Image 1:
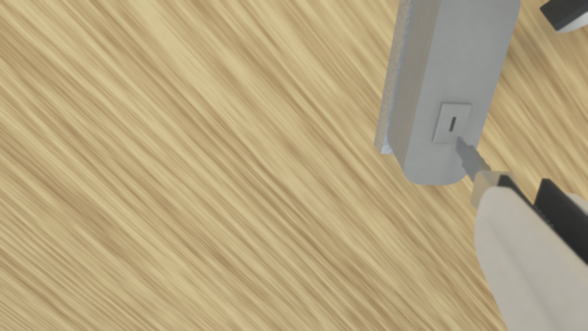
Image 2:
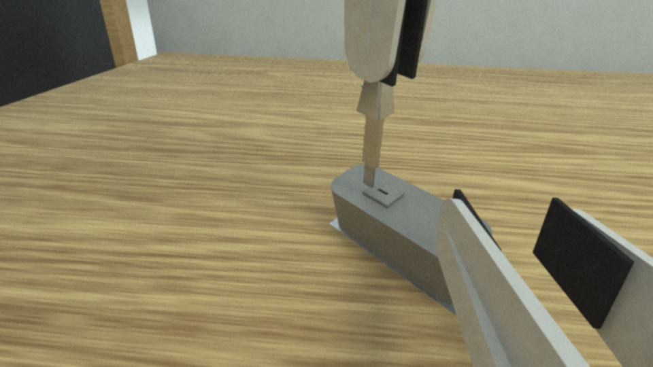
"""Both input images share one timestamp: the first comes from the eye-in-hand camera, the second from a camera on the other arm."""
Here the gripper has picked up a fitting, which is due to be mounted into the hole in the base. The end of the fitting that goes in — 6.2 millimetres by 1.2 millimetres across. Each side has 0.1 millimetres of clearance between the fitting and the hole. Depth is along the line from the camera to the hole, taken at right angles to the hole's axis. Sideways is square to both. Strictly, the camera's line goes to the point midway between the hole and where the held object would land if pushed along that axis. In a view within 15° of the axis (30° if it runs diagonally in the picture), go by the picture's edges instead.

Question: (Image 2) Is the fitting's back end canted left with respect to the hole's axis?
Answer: No
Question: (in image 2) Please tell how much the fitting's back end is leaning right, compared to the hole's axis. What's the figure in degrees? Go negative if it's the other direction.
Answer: 10.1
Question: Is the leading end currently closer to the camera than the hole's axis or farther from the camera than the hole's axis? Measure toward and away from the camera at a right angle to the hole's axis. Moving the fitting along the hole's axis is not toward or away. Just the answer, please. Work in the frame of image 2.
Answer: Farther
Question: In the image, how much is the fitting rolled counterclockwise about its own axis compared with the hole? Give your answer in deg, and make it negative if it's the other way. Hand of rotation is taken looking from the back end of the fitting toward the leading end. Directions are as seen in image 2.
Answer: 2.8
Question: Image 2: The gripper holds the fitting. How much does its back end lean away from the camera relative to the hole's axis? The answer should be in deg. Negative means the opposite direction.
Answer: 0.4
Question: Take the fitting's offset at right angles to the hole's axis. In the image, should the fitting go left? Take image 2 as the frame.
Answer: No
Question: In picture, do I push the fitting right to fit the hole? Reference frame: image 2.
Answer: Yes
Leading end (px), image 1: [457, 143]
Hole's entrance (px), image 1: [452, 124]
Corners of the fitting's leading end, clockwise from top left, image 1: [457, 135], [460, 135], [458, 150], [455, 150]
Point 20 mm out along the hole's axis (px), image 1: [473, 148]
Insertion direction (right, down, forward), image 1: [-0.08, -0.51, 0.85]
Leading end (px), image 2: [368, 185]
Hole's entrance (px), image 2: [382, 191]
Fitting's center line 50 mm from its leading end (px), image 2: [377, 92]
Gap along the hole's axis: 2.5 mm
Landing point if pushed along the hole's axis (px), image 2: [368, 188]
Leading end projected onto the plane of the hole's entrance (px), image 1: [455, 140]
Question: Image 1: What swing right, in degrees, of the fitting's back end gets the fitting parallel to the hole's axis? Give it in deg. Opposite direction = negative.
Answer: 0.8
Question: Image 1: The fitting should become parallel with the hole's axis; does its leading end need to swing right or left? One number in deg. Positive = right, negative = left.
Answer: -0.8
